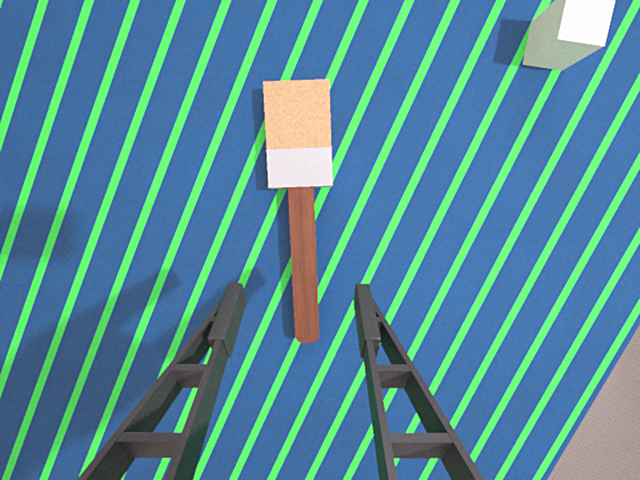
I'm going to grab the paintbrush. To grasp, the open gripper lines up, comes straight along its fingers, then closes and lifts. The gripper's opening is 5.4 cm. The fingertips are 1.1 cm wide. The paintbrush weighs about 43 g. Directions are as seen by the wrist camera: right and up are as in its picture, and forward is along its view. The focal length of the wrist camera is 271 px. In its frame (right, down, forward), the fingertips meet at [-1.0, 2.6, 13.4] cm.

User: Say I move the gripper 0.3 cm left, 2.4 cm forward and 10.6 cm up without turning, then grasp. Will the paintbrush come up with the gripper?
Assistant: No
